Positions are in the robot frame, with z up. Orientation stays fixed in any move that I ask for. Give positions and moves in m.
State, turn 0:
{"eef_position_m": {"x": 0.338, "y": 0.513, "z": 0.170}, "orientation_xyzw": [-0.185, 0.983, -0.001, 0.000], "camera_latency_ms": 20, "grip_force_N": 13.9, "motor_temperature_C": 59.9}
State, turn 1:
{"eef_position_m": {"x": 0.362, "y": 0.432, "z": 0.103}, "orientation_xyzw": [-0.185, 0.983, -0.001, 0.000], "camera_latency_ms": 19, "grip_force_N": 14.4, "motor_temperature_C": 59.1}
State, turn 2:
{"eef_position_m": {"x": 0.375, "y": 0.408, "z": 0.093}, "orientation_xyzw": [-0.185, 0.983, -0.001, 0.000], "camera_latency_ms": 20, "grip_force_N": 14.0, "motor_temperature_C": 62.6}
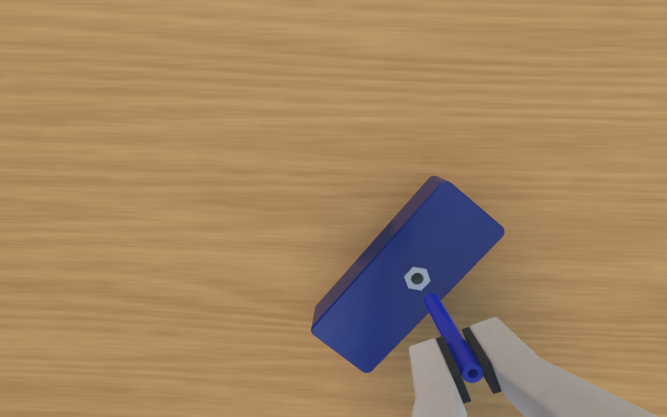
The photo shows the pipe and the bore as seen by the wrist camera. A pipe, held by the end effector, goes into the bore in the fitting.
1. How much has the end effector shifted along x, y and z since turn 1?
{"x": 0.013, "y": -0.024, "z": -0.010}

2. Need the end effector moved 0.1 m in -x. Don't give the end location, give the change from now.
{"x": -0.100, "y": 0.000, "z": 0.000}
